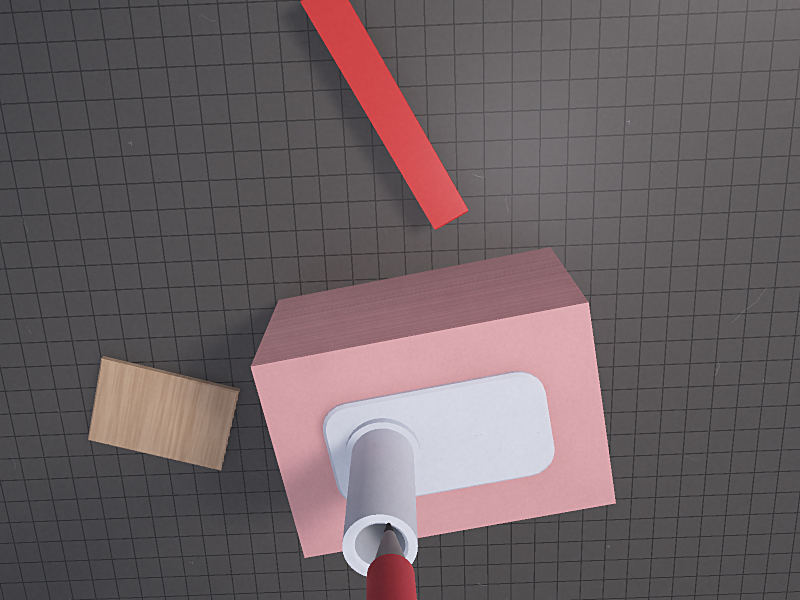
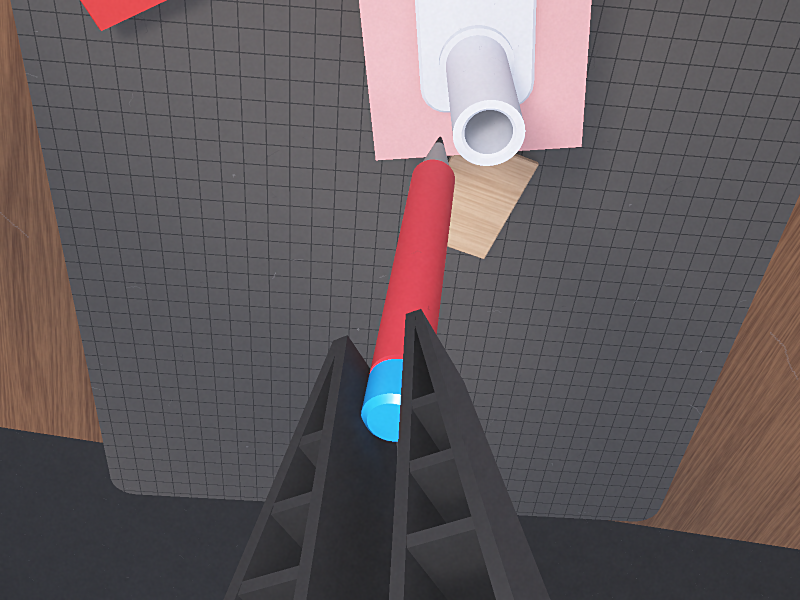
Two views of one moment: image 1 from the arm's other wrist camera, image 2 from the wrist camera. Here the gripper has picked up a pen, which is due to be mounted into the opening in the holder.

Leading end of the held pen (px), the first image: (388, 524)
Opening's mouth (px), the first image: (380, 547)
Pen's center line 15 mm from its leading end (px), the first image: (389, 558)
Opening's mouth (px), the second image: (488, 133)
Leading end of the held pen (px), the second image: (440, 138)
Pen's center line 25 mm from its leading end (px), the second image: (432, 186)
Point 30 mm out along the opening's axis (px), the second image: (499, 194)
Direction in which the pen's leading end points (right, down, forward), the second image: [0.11, -0.58, 0.80]
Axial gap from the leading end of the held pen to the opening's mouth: 10 mm
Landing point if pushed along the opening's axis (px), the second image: (438, 119)
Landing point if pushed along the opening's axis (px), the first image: (389, 499)
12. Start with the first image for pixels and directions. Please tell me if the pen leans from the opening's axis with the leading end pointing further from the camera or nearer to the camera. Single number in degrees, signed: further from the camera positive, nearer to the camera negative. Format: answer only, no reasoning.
+6.4
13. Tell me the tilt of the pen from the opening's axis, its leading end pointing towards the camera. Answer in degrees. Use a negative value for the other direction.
-6.4
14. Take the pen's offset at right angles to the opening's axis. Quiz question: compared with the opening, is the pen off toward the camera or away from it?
Toward it
